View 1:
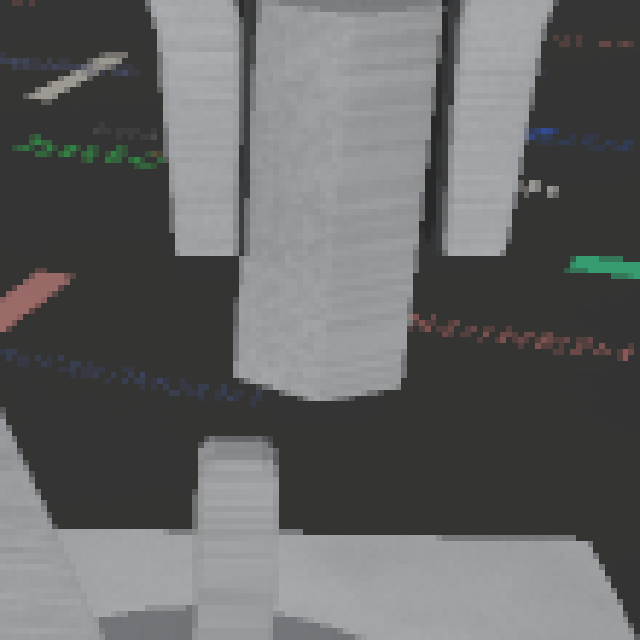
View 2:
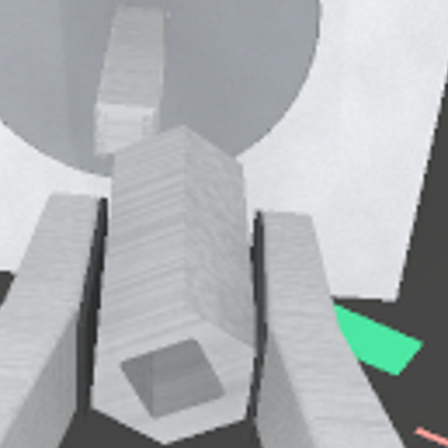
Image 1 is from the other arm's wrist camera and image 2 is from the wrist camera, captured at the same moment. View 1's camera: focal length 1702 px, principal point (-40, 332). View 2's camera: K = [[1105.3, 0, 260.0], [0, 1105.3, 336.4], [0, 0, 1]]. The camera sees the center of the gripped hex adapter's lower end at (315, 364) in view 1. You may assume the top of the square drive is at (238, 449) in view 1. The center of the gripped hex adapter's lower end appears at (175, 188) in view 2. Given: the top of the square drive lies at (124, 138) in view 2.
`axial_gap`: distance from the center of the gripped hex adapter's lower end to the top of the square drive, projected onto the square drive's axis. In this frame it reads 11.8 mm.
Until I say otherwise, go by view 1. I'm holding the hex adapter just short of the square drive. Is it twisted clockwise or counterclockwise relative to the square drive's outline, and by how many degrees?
Counterclockwise, 27.2 degrees.

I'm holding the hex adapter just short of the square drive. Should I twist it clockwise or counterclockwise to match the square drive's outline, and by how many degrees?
Clockwise, 27.2 degrees.

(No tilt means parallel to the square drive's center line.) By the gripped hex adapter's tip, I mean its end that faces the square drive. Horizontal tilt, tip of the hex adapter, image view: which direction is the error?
Left

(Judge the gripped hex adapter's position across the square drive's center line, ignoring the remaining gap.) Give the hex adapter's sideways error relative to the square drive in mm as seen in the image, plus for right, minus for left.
+9 mm

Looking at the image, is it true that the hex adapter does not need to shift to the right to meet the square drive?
Yes

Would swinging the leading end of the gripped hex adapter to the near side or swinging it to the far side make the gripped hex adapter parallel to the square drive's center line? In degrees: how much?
near side, 0.6°

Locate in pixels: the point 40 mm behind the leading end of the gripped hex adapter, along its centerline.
(345, 23)

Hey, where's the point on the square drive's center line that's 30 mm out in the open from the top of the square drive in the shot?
(245, 211)

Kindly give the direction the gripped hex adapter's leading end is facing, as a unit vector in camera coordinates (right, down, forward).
[0.00, 0.92, 0.39]

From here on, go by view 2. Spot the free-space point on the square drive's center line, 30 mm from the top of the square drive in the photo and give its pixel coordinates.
(108, 244)

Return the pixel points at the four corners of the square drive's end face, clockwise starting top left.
(100, 113), (150, 118), (148, 162), (99, 158)

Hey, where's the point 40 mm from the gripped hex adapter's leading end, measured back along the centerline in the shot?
(173, 361)

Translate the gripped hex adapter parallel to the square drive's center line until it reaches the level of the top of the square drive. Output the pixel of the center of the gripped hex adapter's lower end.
(178, 150)

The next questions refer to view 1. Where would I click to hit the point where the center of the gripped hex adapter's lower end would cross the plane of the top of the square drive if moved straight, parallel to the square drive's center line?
(310, 455)
